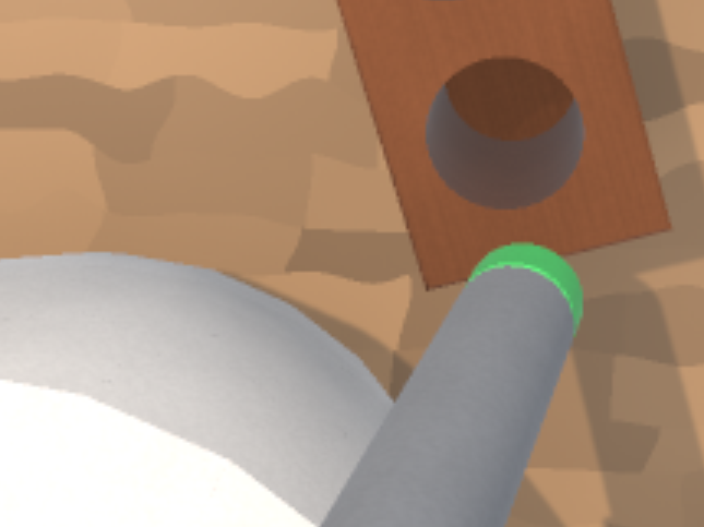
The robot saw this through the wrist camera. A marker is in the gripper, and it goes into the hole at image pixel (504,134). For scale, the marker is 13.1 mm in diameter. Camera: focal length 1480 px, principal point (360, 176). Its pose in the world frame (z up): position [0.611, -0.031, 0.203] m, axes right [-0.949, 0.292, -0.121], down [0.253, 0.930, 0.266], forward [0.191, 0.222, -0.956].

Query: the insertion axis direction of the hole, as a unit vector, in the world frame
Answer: [0.00, 0.00, -1.00]
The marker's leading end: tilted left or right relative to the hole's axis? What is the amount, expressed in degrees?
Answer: 9° right
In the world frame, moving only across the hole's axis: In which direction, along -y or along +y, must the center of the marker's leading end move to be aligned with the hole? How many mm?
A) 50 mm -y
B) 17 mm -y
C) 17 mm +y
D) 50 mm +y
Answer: B
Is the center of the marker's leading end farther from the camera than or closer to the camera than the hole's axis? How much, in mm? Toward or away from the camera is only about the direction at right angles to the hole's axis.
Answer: 17 mm farther
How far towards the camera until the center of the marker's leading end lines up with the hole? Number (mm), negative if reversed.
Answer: +17
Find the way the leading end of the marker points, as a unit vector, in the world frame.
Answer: [-0.15, 0.03, -0.99]
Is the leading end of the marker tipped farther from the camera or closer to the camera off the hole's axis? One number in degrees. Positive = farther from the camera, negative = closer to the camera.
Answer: -1
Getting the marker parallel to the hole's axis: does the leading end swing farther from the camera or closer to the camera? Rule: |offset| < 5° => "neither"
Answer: neither
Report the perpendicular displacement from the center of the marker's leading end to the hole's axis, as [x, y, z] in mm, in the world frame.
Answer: [-1.9, -16.9, 0.0]
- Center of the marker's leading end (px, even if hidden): (526, 295)
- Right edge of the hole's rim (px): (583, 139)
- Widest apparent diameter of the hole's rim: 158 px
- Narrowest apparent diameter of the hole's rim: 152 px
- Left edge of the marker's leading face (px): (478, 289)
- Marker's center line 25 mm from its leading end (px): (484, 383)
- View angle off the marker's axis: 22°
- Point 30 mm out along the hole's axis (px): (495, 209)
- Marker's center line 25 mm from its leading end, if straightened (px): (523, 384)
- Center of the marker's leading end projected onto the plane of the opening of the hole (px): (527, 273)
